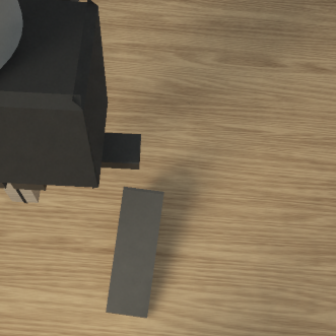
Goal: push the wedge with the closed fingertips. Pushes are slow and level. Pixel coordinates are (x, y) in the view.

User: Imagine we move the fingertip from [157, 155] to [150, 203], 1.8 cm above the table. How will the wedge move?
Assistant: It slides along with almost no turn.
